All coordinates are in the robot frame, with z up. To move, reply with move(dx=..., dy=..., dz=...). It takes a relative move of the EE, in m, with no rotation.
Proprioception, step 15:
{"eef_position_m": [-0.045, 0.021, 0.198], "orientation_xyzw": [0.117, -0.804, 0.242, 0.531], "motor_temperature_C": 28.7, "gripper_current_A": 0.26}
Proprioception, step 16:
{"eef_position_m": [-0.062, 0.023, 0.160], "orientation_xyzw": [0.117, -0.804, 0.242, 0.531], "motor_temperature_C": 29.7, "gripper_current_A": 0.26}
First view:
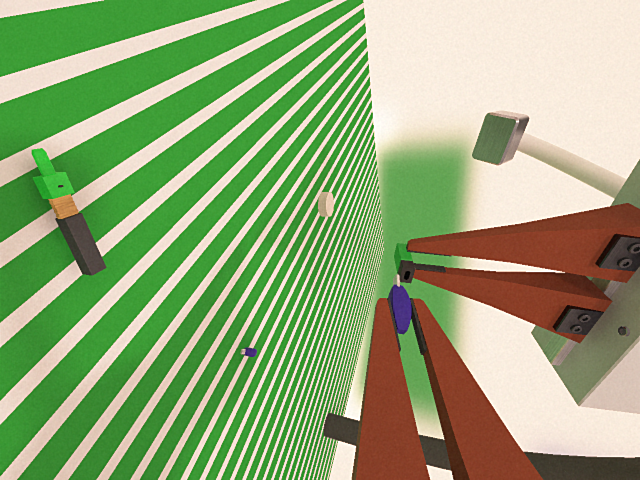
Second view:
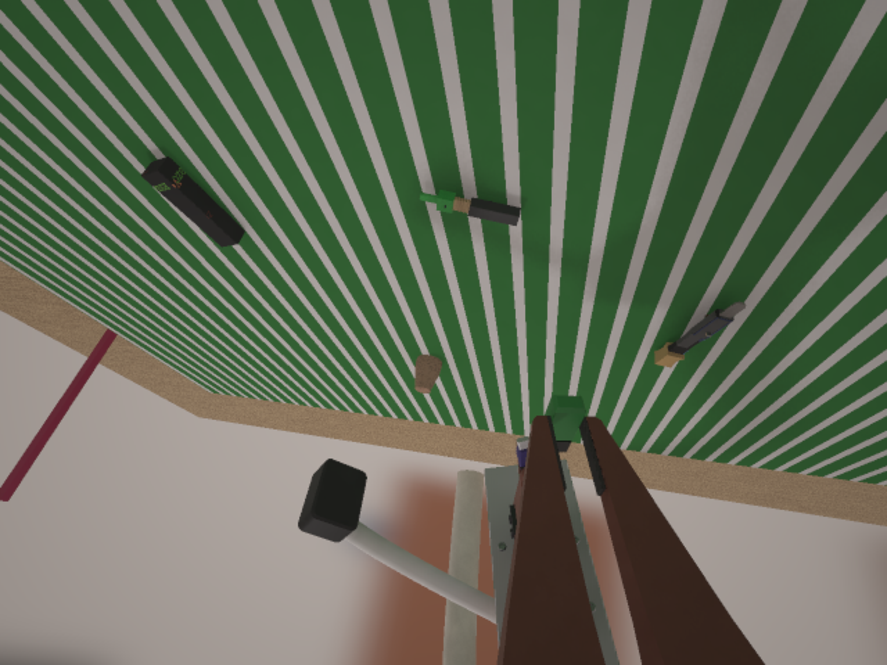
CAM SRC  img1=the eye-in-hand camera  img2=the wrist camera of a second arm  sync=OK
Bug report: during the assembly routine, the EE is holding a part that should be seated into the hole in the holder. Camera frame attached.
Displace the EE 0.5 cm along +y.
move(dx=0.000, dy=0.005, dz=0.000)
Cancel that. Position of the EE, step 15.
[-0.045, 0.021, 0.198]
